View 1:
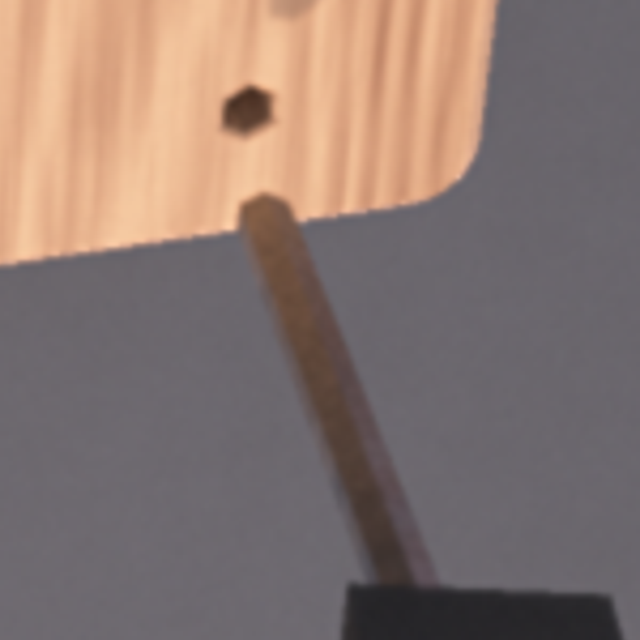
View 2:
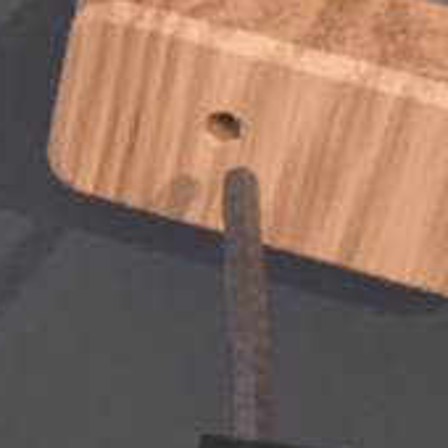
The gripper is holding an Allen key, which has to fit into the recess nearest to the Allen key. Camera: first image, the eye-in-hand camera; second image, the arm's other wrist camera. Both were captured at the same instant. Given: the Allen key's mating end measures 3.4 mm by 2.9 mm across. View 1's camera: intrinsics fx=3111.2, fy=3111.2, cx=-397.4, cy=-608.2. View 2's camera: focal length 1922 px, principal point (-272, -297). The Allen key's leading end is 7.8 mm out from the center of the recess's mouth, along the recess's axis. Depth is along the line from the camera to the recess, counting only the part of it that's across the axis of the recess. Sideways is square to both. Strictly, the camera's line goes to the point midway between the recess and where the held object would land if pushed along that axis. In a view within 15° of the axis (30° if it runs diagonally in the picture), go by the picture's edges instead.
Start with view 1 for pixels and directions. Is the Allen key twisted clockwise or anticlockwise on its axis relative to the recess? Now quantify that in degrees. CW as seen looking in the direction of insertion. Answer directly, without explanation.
0°
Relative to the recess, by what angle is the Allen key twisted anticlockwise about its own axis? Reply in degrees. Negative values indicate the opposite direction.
0
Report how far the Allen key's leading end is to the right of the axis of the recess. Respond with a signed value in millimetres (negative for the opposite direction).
-2
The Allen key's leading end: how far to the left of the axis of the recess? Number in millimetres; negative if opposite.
2
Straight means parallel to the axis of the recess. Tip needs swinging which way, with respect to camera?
Toward the camera.
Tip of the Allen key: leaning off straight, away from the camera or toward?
Away
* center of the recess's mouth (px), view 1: (249, 111)
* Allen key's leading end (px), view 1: (262, 213)
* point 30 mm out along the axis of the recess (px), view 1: (469, 483)
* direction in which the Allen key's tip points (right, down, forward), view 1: [-0.04, -0.38, 0.92]
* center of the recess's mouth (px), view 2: (222, 128)
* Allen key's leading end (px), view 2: (239, 178)
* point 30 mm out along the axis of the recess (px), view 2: (183, 341)
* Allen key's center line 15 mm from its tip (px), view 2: (245, 298)
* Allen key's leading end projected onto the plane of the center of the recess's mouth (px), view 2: (248, 129)
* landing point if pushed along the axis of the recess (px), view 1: (212, 126)
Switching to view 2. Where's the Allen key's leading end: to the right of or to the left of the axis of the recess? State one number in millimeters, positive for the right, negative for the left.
2
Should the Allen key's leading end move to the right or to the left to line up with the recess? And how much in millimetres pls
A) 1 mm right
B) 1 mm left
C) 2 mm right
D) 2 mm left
D
